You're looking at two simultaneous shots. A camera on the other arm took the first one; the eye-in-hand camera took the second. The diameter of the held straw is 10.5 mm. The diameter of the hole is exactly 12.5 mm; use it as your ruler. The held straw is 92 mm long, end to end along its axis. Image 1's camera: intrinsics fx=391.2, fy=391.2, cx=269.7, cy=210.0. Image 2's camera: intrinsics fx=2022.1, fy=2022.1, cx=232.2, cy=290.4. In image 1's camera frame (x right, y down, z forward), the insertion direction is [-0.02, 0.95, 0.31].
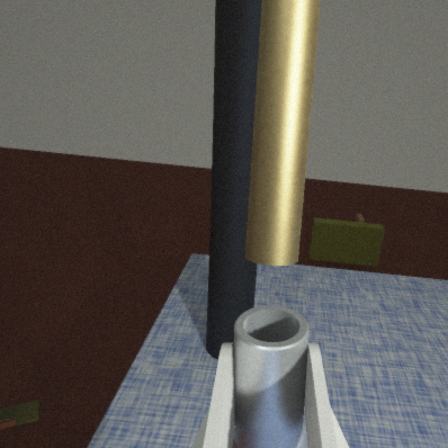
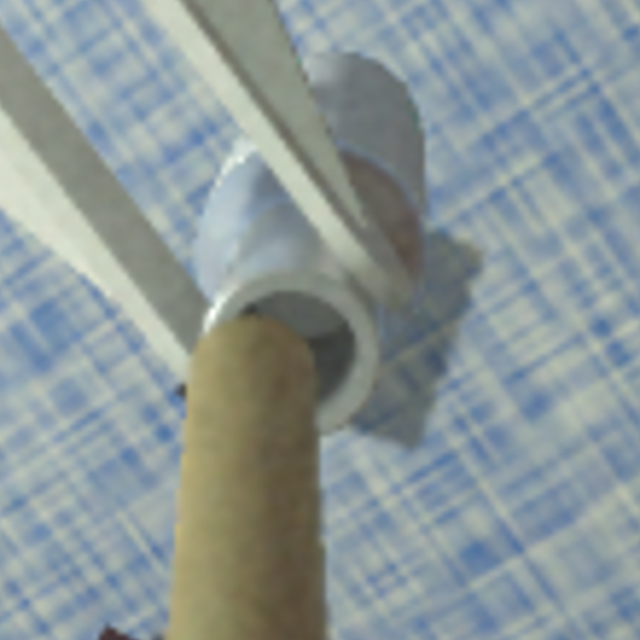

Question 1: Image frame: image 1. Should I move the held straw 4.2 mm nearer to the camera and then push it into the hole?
No. That move goes the wrong way. Swing the held straw's tail end 3° to the left and 10° nearer to the camera, pivoting on its tip. Move the held straw 4.2 mm further from the camera. Then push it straight in.
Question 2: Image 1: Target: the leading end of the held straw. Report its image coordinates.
(271, 258)
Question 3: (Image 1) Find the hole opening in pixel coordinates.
(271, 324)
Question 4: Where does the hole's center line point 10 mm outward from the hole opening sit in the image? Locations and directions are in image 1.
(272, 284)
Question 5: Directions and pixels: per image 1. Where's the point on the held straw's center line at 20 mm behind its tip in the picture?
(279, 156)
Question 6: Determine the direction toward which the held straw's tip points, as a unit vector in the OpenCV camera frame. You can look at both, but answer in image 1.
[-0.07, 0.99, 0.14]
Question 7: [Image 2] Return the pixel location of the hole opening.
(290, 356)
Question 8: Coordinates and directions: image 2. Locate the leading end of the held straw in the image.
(252, 373)
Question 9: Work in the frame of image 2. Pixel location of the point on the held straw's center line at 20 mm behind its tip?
(250, 492)
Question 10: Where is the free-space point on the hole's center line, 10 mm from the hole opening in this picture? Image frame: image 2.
(283, 388)
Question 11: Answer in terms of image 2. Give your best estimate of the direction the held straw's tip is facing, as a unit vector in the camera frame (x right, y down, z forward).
[0.02, -0.40, 0.92]
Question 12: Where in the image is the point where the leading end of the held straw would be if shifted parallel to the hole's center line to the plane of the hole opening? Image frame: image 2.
(266, 318)
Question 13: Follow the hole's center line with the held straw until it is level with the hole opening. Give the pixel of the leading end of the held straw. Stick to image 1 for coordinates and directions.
(269, 336)
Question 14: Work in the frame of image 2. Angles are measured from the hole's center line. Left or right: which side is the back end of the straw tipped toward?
Right
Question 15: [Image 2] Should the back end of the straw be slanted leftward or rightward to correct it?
It should be slanted leftward.
